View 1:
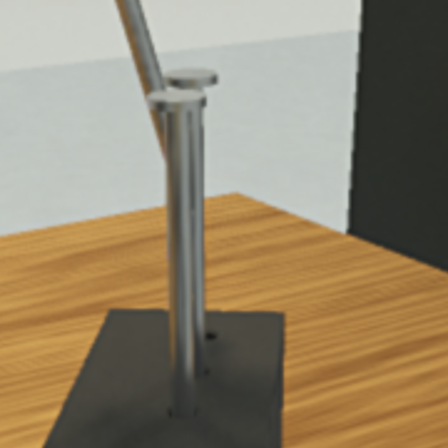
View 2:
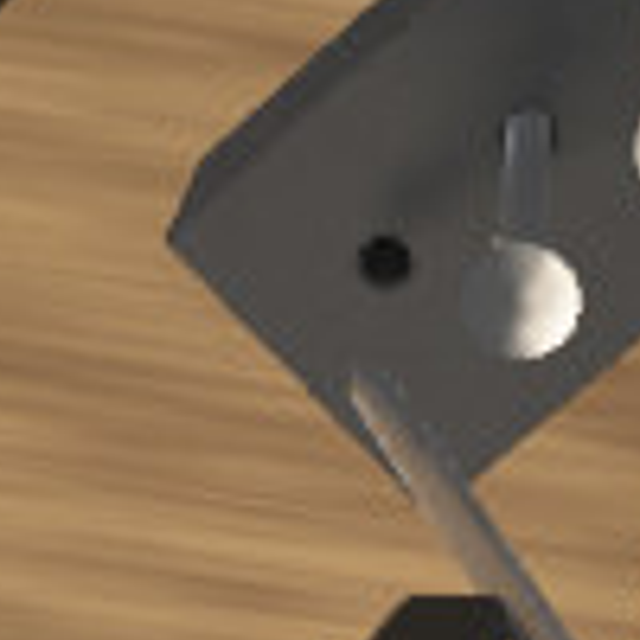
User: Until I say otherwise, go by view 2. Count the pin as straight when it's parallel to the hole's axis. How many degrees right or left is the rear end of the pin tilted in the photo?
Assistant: 17.3° right.
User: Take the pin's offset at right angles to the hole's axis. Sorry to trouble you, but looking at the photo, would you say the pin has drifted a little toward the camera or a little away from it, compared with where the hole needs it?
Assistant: away
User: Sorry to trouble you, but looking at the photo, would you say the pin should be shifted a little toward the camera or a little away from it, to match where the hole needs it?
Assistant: toward
